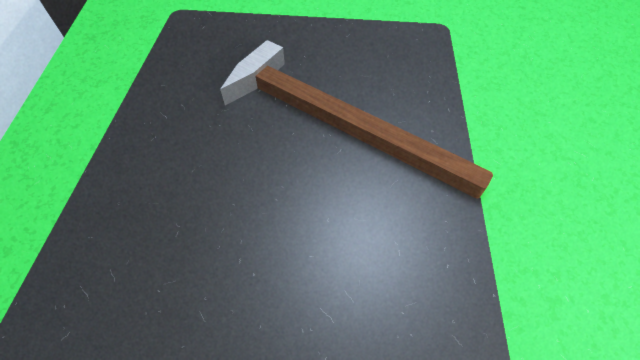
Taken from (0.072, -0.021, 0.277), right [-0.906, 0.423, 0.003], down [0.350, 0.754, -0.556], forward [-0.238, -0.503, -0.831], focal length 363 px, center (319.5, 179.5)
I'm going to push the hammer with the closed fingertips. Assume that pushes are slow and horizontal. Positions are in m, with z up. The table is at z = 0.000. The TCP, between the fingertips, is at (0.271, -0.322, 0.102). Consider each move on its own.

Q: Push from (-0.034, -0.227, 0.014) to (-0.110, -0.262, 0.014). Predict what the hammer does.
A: It slides, and turns counterclockwise by about 30° (seen from above).

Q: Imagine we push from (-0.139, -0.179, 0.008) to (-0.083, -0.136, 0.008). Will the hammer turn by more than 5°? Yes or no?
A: Yes

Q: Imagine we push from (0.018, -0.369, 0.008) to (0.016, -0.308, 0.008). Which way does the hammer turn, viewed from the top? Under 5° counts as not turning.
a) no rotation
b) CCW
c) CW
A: b
